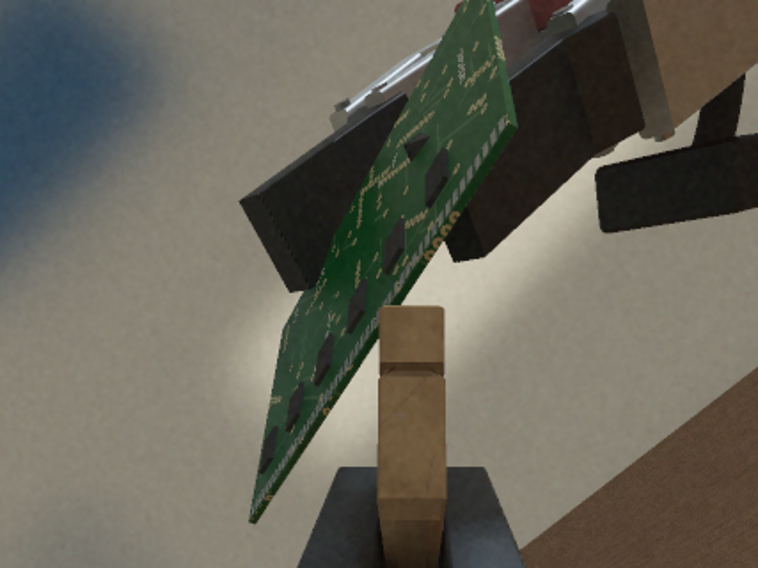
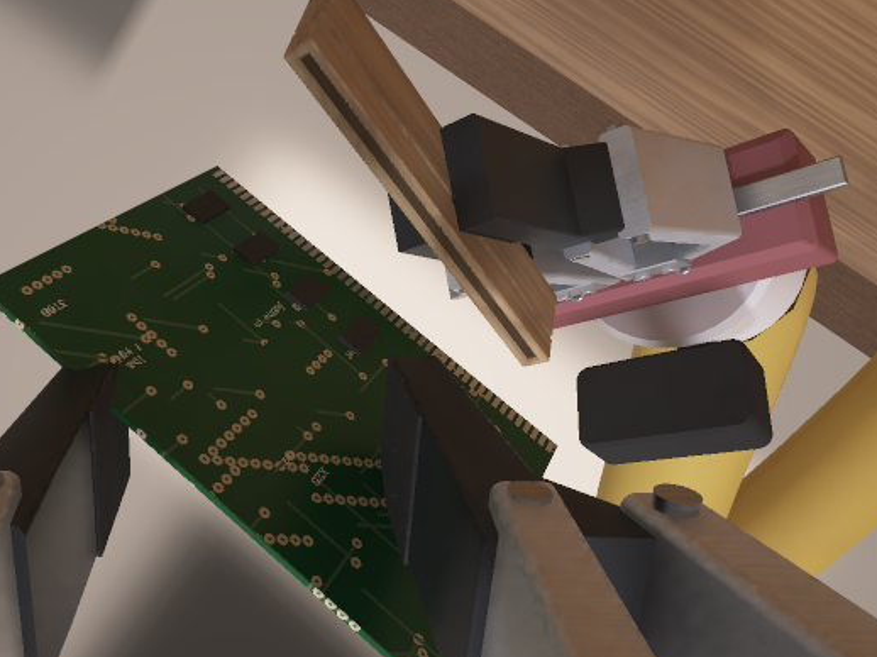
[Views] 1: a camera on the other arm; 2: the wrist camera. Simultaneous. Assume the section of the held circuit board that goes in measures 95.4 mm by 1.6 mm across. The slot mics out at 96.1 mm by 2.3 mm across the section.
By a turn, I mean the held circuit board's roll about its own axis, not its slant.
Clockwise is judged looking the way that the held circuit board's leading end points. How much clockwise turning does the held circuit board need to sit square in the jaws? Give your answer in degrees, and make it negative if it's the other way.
-27
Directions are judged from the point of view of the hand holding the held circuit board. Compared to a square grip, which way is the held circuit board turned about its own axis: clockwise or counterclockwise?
Clockwise
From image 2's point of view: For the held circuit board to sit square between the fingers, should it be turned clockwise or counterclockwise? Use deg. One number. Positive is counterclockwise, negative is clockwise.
27
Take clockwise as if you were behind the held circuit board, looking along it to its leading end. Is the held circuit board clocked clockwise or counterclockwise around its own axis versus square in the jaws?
Clockwise
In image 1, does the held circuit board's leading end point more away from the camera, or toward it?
Toward
